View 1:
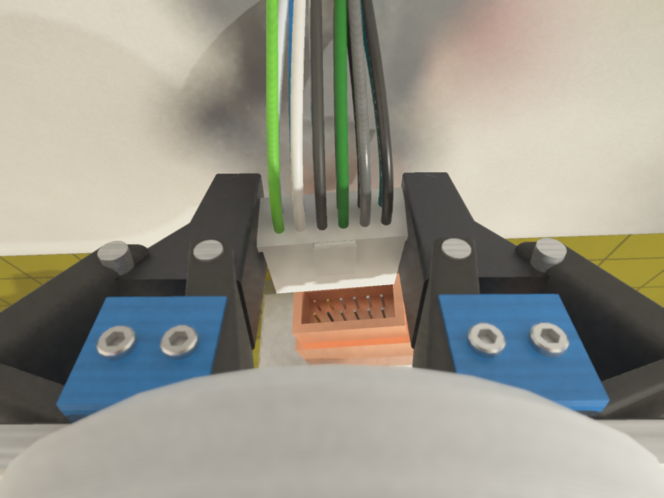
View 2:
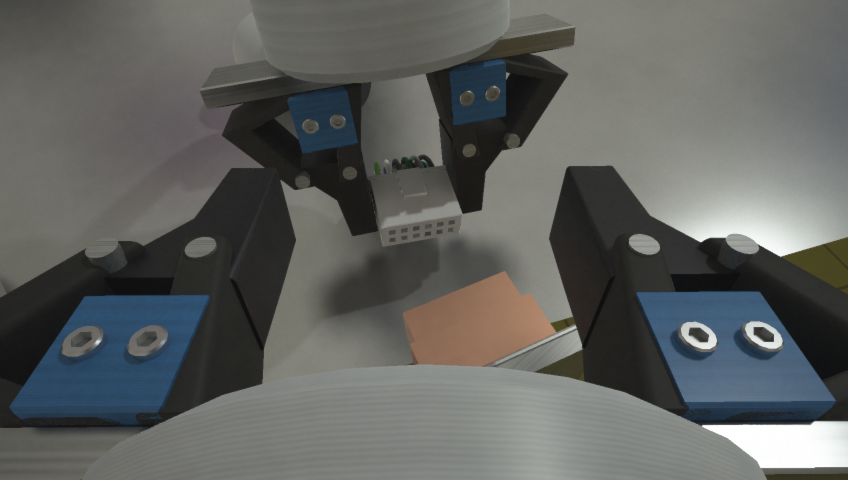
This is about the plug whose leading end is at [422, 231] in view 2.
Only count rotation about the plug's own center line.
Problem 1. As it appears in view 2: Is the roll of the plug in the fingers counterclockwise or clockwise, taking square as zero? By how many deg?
4.2° clockwise

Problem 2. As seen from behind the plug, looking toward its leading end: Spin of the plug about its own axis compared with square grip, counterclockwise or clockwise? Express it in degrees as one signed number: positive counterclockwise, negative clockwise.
+4.2

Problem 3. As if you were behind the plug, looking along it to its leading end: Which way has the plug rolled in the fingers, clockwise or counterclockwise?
counterclockwise

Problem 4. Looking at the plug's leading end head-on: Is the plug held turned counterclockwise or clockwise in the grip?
clockwise
